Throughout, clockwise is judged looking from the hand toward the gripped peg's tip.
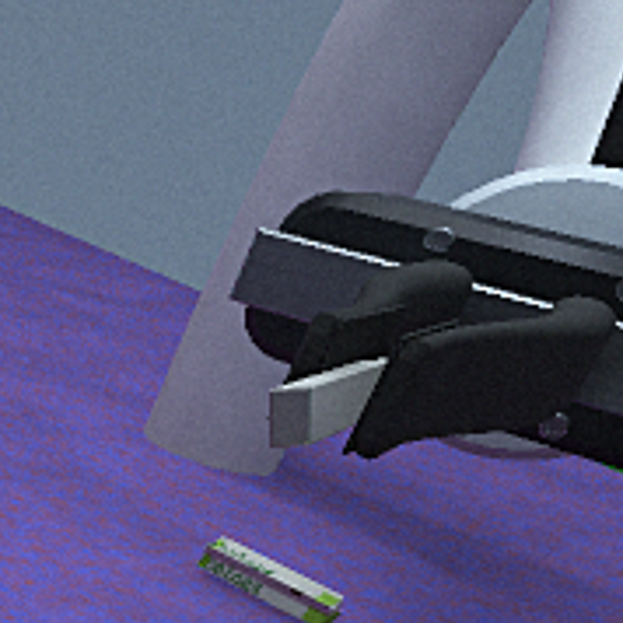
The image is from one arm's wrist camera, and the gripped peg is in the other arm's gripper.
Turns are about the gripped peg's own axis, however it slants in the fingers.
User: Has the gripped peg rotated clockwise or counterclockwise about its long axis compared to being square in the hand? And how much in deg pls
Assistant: Clockwise, 24.3°
